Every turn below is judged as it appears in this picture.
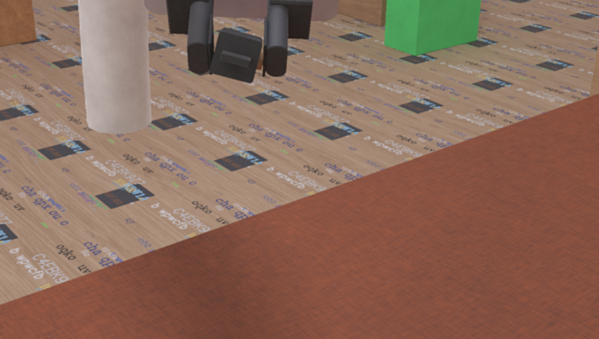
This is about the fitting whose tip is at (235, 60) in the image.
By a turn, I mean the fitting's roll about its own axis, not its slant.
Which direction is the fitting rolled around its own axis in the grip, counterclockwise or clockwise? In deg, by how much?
13° clockwise
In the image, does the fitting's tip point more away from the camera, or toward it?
toward
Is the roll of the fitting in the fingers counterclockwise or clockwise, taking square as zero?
clockwise
